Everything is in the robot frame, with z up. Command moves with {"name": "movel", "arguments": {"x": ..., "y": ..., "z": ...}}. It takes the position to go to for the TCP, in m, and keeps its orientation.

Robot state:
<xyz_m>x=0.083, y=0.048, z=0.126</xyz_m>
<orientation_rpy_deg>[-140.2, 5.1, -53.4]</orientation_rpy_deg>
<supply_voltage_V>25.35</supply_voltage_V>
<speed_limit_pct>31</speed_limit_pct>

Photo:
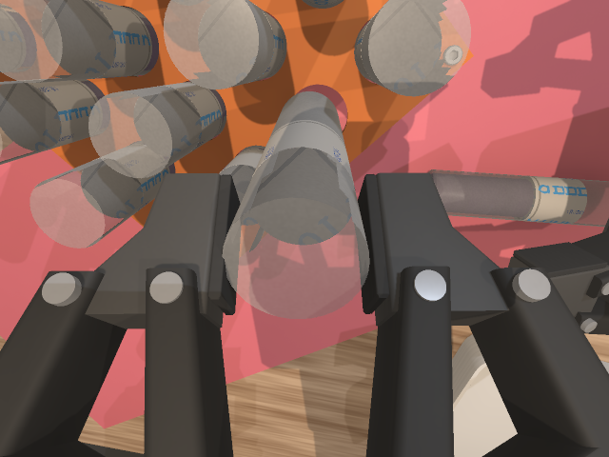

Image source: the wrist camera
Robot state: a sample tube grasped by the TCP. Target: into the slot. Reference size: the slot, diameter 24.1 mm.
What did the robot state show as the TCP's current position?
x=0.083, y=0.048, z=0.126

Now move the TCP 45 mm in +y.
{"name": "movel", "arguments": {"x": 0.083, "y": 0.093, "z": 0.126}}
